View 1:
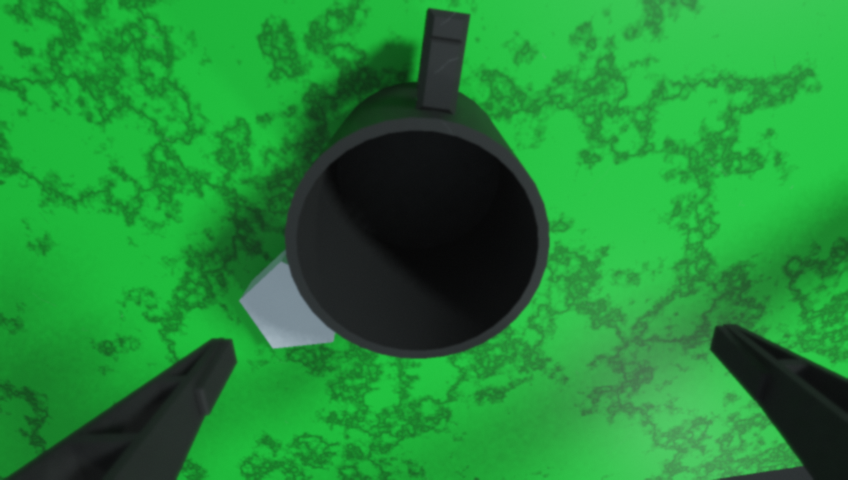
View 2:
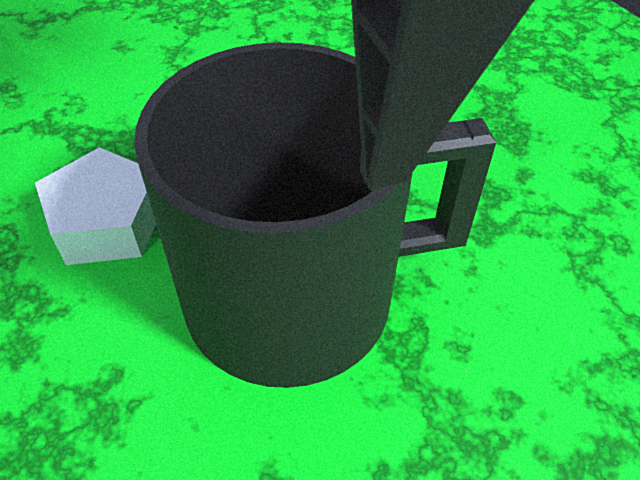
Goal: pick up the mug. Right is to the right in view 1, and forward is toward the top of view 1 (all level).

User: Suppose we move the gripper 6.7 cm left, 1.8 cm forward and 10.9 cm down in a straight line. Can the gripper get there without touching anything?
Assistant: No
